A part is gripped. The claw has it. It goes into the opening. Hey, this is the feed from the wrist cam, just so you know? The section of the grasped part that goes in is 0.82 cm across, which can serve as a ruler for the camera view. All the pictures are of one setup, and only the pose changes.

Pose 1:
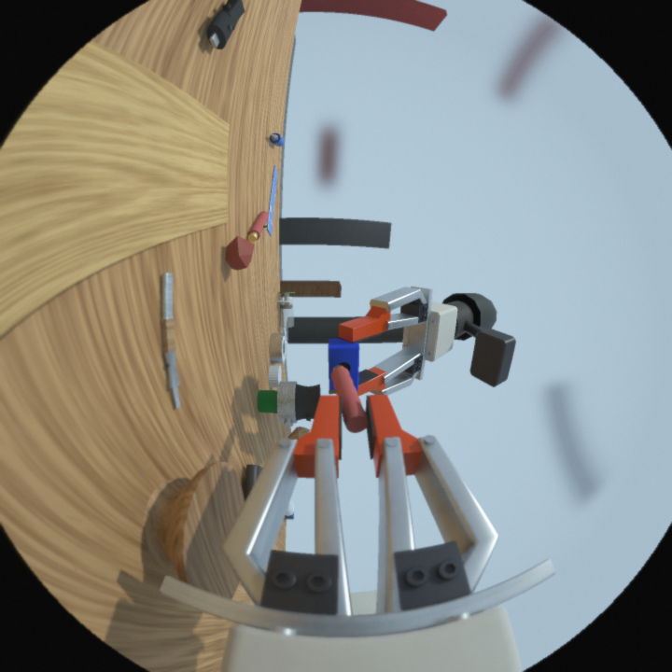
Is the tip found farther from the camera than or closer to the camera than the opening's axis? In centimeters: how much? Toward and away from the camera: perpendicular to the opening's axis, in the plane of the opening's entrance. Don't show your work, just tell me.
Farther, 0.05 cm

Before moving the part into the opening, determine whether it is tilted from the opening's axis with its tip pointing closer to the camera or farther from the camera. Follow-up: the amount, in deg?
Closer, 1°

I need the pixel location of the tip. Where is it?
(338, 370)

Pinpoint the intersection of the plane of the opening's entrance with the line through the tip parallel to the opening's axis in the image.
(338, 368)

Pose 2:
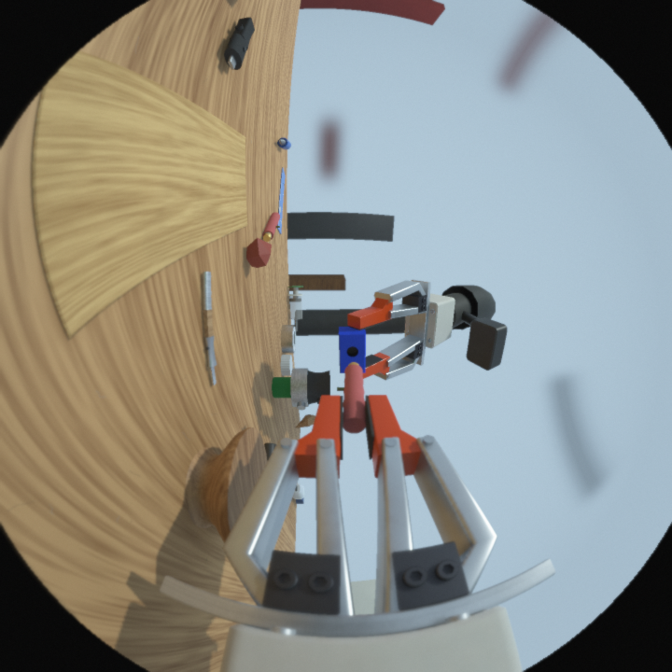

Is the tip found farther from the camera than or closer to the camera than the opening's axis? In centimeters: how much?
Closer, 0.17 cm

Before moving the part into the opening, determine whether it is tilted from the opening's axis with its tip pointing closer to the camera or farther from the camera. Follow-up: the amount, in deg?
Closer, 2°

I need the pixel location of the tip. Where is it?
(353, 367)

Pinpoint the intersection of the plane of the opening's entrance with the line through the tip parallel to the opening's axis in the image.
(352, 349)

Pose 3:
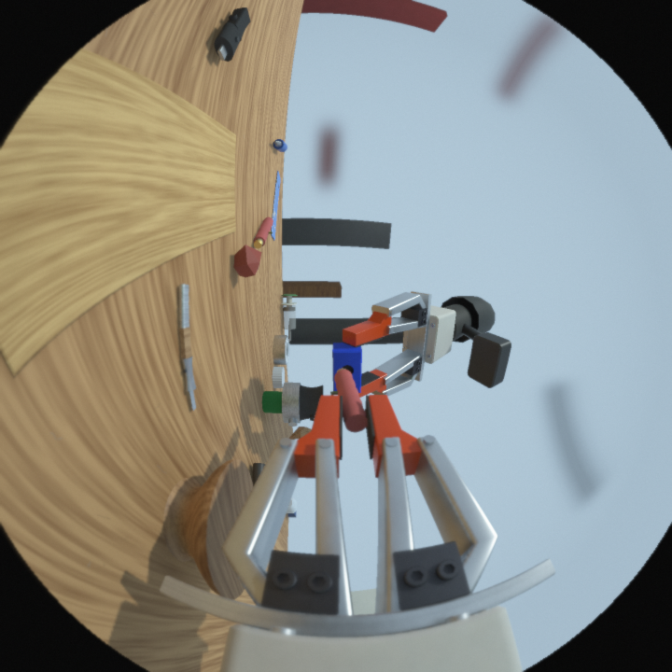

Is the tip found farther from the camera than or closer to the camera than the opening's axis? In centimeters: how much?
Closer, 0.34 cm

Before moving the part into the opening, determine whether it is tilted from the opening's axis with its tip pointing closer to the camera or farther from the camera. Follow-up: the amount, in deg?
Farther, 2°

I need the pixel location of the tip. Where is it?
(342, 373)

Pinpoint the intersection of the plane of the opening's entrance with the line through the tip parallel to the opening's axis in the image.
(342, 366)

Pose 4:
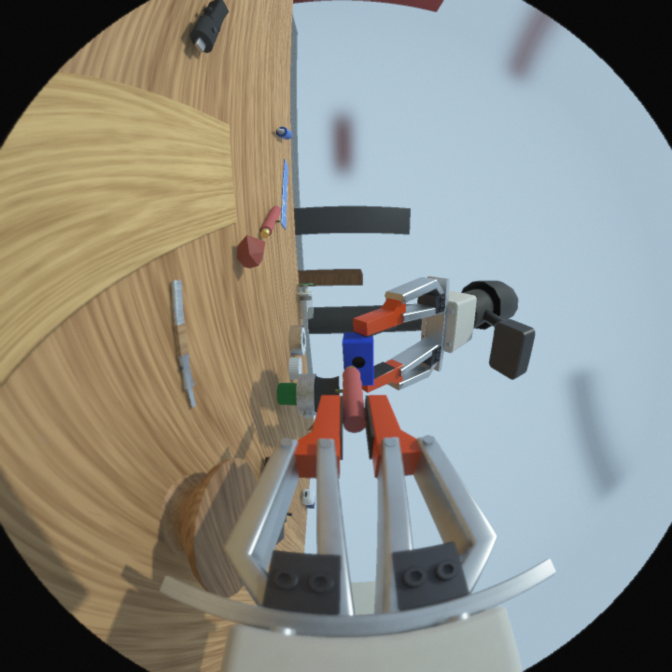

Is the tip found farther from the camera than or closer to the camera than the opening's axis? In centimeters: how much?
Farther, 0.51 cm

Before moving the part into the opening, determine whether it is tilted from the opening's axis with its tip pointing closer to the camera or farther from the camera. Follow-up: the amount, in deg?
Farther, 3°

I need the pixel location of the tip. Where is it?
(350, 371)

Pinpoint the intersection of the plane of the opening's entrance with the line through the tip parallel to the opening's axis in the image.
(351, 368)

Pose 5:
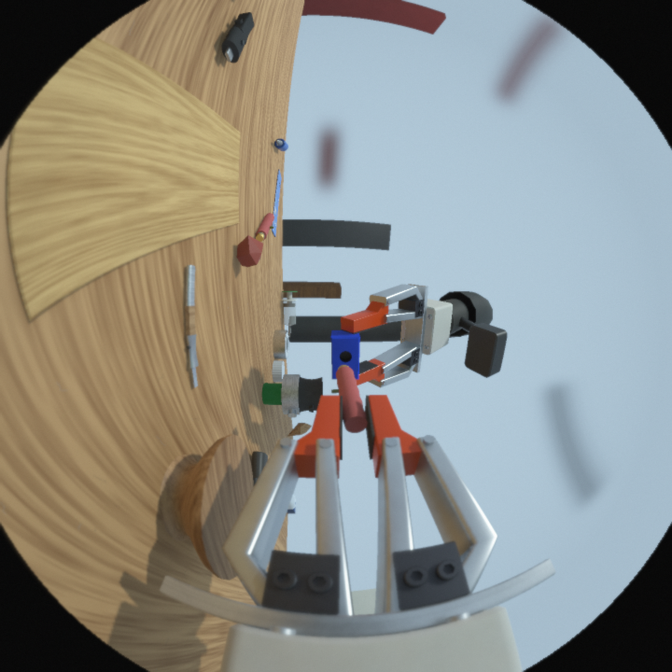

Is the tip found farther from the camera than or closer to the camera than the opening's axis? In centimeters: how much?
Farther, 0.17 cm

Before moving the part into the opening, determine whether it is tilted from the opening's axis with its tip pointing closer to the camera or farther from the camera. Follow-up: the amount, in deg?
Closer, 2°

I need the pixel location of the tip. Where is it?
(343, 369)

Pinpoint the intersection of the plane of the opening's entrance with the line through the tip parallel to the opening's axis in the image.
(343, 358)

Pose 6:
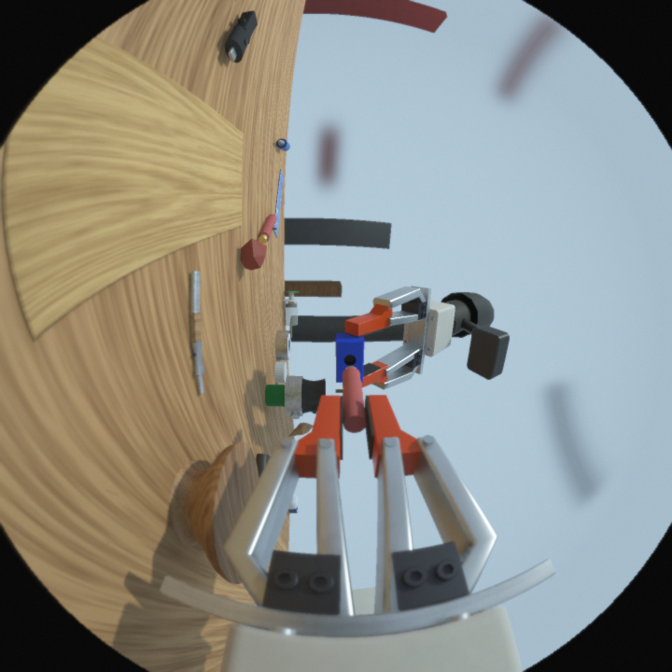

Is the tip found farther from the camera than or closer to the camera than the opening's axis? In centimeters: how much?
0.00 cm

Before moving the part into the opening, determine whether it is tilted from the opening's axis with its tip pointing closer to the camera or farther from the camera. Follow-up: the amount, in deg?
0°

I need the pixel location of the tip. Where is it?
(350, 371)

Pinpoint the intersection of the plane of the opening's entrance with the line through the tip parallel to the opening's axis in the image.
(350, 360)

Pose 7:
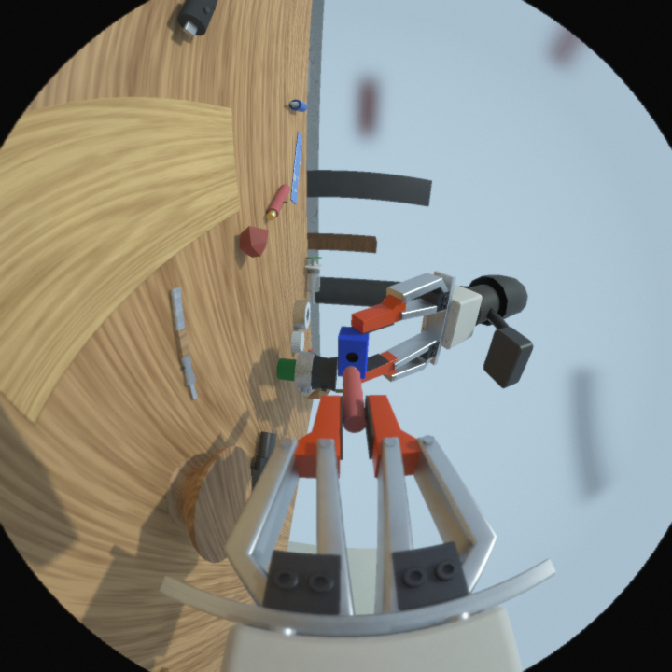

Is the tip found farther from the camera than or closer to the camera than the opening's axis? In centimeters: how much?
Farther, 0.29 cm

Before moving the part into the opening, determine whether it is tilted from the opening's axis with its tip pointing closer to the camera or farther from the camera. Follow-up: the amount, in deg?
Farther, 13°

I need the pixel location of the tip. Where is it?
(350, 371)

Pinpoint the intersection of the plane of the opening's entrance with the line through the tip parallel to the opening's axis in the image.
(352, 360)

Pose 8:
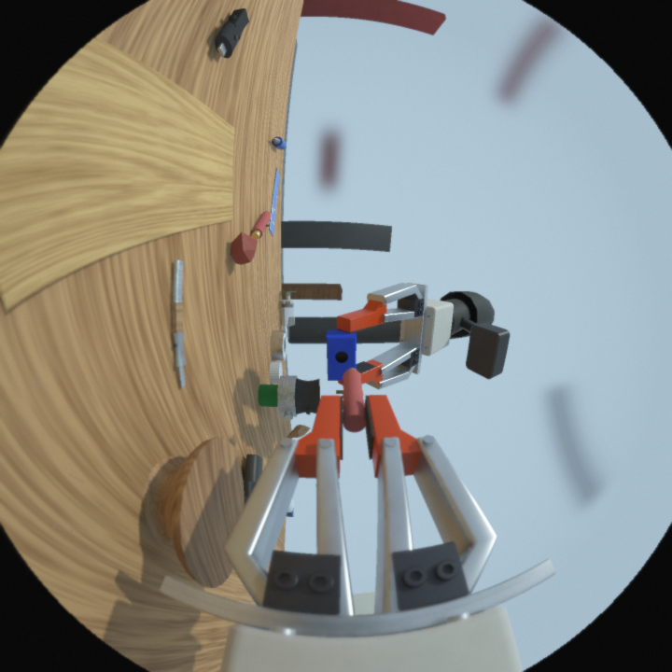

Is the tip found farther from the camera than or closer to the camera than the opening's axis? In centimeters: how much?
Farther, 0.72 cm

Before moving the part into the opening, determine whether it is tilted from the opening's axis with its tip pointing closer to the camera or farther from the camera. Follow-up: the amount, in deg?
Farther, 1°

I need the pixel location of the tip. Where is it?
(351, 373)

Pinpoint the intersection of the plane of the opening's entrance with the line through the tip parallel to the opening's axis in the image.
(351, 365)
